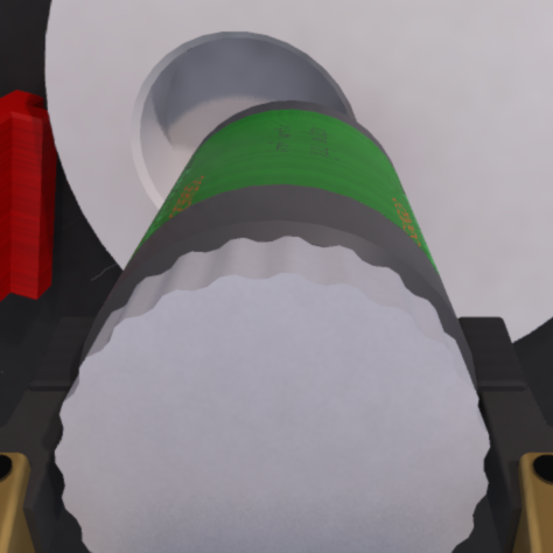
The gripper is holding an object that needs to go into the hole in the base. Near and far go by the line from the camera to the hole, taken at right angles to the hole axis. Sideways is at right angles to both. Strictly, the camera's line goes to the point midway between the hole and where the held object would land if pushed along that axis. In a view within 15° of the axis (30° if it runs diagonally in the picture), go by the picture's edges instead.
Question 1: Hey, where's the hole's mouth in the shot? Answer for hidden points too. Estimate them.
(243, 152)
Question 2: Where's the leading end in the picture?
(290, 209)
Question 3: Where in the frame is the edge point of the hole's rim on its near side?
(297, 57)
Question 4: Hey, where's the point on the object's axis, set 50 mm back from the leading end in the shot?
(285, 290)
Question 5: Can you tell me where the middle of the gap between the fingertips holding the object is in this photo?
(281, 346)
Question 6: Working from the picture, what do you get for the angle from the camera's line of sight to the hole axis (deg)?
25°
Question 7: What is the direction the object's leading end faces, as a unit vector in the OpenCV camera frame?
[0.00, -0.34, 0.94]
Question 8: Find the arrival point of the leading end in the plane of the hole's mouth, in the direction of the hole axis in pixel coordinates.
(302, 186)
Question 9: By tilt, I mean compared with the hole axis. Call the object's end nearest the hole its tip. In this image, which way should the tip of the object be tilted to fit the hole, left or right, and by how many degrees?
Right, 5 degrees
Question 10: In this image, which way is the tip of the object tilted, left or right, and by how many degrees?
Left, 5 degrees
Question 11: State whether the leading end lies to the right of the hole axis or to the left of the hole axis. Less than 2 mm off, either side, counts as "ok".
Right
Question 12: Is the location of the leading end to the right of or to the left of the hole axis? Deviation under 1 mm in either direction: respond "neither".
Right
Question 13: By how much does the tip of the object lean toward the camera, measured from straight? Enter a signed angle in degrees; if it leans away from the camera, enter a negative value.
-11°
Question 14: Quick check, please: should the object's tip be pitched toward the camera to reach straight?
Yes
